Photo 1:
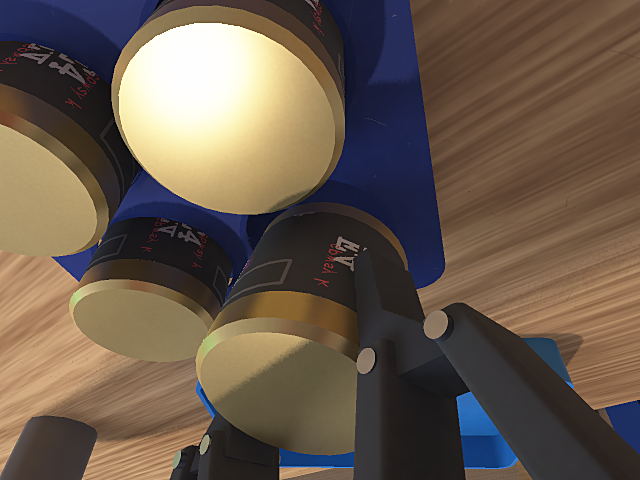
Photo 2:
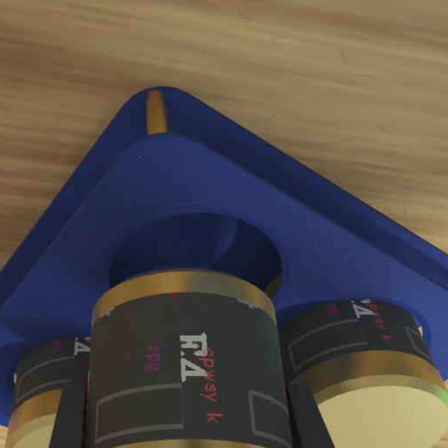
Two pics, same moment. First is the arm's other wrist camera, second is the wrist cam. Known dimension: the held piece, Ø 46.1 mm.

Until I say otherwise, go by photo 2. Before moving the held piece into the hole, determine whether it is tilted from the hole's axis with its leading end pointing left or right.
Right

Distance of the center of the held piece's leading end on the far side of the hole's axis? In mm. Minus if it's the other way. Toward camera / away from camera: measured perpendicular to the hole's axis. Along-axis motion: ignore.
-3

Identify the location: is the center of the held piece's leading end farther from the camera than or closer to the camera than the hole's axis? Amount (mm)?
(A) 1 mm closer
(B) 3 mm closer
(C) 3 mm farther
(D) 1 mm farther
B

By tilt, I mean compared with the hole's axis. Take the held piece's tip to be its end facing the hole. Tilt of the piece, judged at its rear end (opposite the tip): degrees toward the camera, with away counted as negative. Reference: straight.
-14°

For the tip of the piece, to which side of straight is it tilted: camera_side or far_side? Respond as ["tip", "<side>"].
["tip", "camera_side"]
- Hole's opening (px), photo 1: (317, 237)
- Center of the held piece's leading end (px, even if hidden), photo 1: (332, 263)
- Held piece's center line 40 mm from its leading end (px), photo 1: (301, 368)
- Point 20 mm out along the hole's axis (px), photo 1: (315, 285)
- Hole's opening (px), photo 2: (195, 281)
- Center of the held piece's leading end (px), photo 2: (182, 310)
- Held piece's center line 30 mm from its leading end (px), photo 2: (186, 428)
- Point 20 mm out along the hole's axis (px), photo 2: (201, 338)
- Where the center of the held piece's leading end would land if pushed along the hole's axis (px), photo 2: (178, 275)
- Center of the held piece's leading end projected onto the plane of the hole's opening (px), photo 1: (332, 234)

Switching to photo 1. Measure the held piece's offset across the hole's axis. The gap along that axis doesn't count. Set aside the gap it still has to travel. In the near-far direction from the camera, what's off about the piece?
It's too near the camera.
